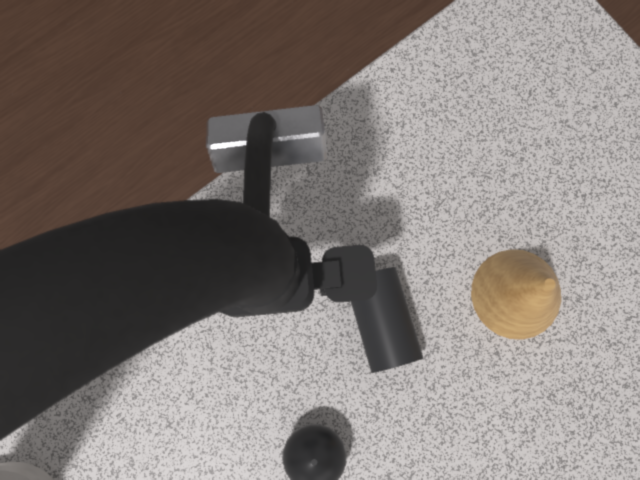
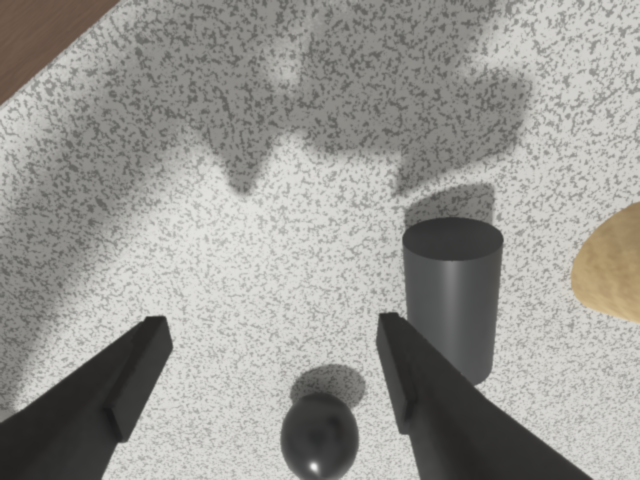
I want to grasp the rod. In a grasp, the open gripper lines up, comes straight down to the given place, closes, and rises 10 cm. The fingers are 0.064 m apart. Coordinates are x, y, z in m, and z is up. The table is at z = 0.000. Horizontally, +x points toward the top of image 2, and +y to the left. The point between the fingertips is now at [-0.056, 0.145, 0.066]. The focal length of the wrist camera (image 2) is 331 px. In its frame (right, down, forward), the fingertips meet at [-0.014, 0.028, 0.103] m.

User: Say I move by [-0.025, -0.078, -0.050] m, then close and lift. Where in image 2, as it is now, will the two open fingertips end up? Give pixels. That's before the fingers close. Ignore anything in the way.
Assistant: [380, 296] and [509, 294]

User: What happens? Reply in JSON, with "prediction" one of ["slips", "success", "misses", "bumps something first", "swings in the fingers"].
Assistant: {"prediction": "success"}

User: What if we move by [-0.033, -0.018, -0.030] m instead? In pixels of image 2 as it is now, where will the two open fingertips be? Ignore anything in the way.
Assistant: [253, 341] and [399, 339]

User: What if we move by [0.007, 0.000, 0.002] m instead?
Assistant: [163, 317] and [379, 313]

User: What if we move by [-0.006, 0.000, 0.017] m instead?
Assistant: [152, 394] and [386, 389]
